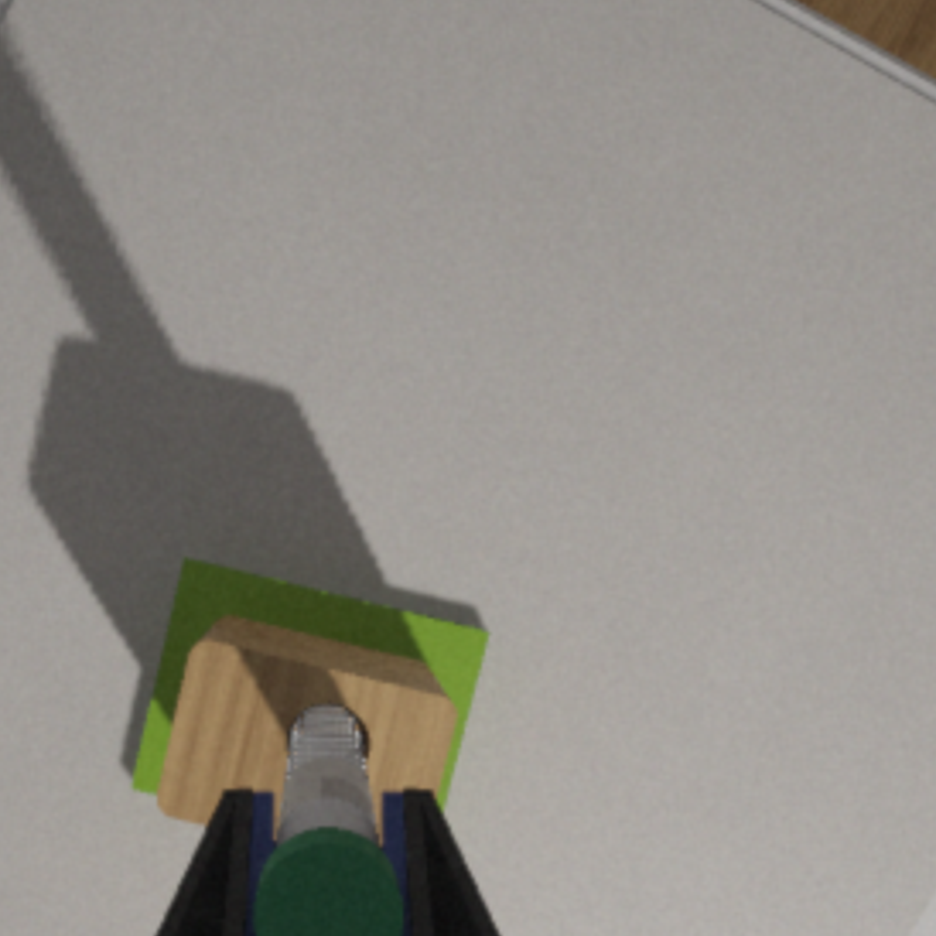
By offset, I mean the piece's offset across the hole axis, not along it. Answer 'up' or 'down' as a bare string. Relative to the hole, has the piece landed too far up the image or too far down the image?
up

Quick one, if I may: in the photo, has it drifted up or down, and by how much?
Up, 1 mm
